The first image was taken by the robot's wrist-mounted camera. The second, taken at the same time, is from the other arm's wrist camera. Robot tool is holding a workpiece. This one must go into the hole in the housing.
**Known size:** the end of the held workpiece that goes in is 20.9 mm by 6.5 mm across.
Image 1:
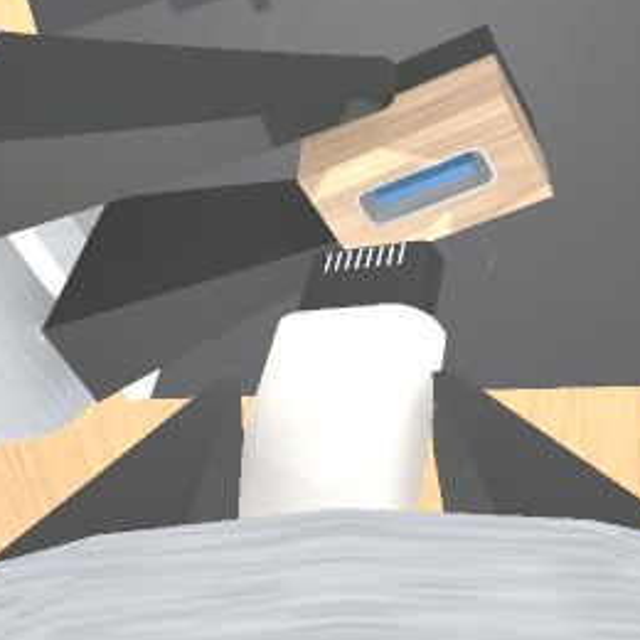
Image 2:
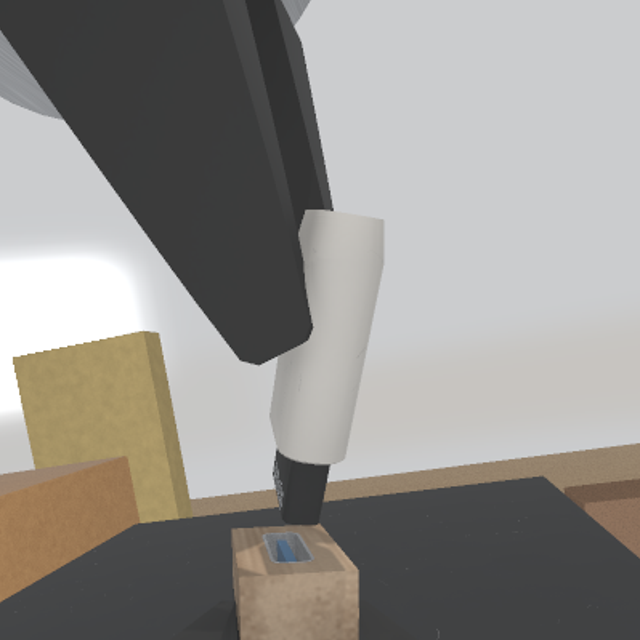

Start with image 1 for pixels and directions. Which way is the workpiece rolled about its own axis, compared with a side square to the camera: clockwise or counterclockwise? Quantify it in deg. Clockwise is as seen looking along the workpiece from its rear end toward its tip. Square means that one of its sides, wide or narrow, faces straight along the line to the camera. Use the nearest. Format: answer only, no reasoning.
Counterclockwise, 36 deg
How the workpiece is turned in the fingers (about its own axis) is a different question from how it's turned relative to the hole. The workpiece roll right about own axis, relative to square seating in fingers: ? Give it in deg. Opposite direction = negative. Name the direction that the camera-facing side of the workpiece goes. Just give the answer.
-29
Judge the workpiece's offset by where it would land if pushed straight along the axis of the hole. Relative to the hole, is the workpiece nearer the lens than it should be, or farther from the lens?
Farther
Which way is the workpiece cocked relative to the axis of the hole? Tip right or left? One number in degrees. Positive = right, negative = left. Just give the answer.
+12
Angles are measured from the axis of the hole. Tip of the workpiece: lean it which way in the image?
Left
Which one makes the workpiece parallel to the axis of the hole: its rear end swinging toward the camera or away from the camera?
Toward
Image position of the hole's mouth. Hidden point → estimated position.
(425, 188)
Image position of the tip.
(377, 258)
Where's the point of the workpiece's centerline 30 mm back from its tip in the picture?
(330, 450)
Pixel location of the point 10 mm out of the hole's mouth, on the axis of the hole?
(428, 229)
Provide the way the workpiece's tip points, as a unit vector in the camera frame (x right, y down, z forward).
[0.24, -0.73, 0.64]
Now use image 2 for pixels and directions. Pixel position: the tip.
(294, 497)
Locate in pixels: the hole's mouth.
(286, 546)
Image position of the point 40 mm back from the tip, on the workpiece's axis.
(331, 276)
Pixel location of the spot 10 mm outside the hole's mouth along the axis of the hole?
(285, 497)
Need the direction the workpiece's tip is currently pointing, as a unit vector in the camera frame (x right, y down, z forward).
[-0.15, 0.93, 0.35]
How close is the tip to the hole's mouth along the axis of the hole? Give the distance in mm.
12 mm
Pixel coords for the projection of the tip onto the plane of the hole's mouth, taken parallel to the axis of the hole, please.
(295, 558)
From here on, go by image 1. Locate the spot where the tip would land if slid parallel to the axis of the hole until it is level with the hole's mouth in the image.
(377, 209)
